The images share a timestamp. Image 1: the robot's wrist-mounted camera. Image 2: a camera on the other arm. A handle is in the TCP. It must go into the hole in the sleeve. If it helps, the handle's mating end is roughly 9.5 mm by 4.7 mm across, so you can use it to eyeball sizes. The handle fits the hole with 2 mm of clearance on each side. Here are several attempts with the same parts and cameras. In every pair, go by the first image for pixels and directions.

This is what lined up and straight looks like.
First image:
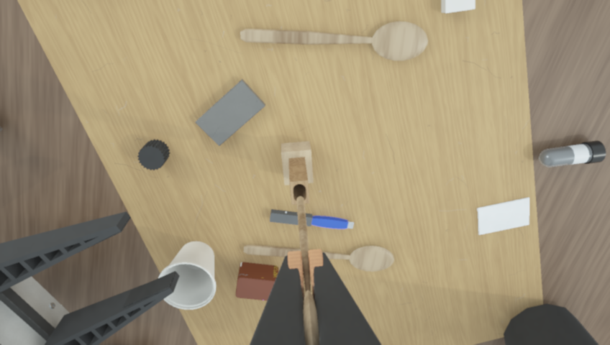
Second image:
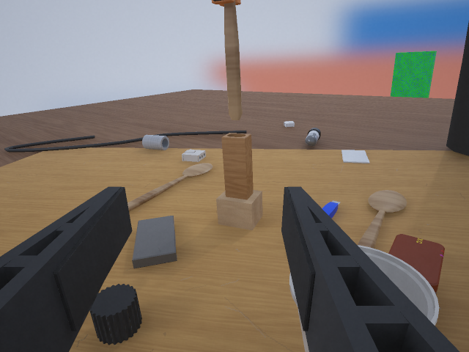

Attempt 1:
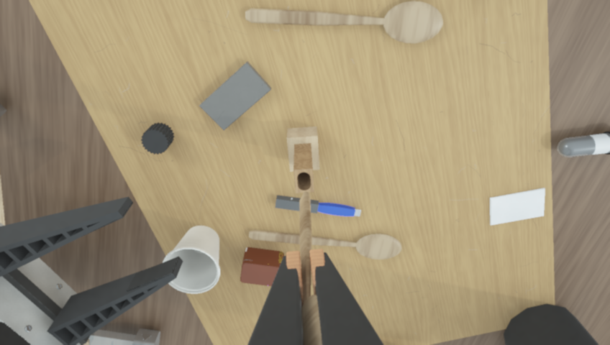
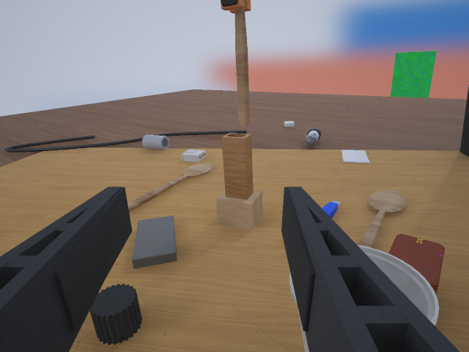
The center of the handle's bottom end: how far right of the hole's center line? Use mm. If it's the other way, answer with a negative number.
0
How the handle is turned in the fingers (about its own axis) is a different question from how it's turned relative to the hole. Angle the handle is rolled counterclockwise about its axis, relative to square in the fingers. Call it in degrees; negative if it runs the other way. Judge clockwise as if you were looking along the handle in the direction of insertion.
-28.6
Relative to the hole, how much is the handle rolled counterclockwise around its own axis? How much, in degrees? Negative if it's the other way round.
-28.7
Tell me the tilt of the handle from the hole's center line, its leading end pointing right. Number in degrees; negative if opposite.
0.0
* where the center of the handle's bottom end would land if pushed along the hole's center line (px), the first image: [304, 190]
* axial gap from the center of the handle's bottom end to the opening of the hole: 7 mm

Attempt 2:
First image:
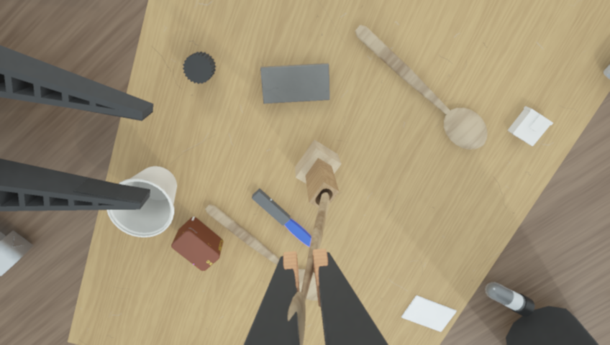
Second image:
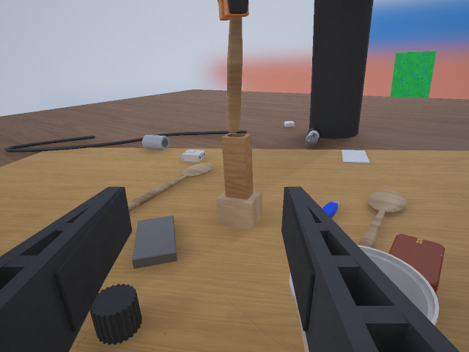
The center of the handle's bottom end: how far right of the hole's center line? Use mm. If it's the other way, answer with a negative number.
+2
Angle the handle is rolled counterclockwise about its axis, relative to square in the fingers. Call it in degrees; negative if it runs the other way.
+0.2
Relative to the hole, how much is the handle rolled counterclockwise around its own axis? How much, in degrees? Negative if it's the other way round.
+37.7
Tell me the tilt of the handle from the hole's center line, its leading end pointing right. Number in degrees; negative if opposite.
+11.9
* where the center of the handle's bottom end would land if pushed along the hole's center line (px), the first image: [325, 194]
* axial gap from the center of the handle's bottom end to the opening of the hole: 3 mm

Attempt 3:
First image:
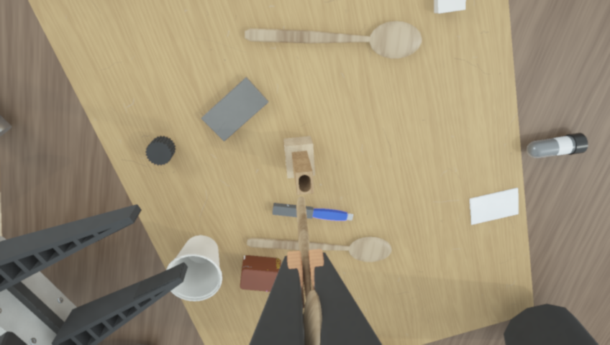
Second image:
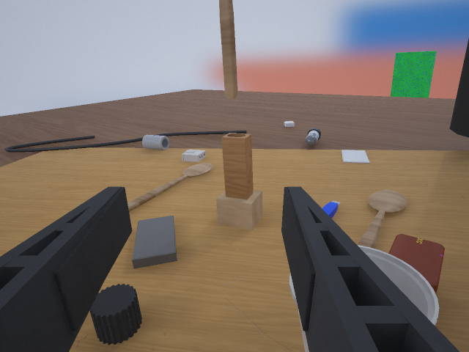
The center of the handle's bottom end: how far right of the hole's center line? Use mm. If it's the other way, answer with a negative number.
-5
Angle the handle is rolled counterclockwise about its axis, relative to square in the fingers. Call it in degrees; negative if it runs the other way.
-14.2
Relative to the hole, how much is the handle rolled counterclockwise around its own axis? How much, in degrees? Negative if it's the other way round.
-14.2
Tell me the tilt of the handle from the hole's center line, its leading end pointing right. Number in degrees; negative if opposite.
+2.1
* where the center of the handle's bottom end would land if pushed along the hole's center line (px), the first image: [297, 184]
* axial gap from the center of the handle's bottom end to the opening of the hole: 26 mm
